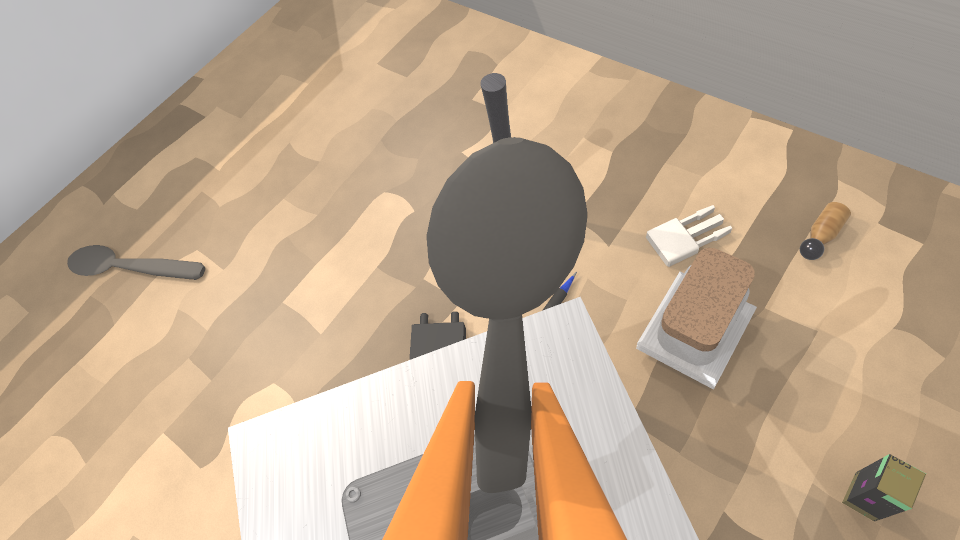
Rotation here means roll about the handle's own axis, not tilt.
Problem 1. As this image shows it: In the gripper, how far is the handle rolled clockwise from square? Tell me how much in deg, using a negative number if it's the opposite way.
-12
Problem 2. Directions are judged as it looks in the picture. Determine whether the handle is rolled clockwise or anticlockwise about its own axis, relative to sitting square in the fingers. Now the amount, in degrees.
anticlockwise, 12°
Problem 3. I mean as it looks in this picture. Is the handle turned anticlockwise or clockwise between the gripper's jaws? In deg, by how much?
anticlockwise, 12°
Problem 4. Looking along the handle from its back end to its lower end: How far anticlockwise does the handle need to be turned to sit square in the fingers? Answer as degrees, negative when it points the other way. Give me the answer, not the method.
-12
